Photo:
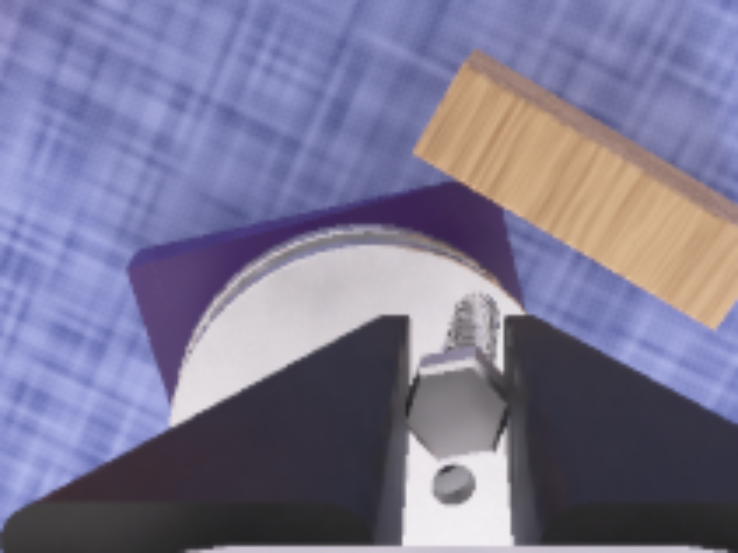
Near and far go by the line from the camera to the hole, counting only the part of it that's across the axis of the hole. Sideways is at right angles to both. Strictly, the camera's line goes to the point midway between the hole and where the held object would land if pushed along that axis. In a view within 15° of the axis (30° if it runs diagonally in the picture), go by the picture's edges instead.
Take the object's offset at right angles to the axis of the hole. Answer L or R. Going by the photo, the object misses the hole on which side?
R
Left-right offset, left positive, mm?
-17.7 mm
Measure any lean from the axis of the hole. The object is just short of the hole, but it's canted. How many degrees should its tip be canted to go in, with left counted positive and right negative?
+12°
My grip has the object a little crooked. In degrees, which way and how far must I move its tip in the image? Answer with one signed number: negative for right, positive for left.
12°
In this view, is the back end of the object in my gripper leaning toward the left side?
Yes
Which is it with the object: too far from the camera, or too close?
Too close to the camera, 33.3 mm.
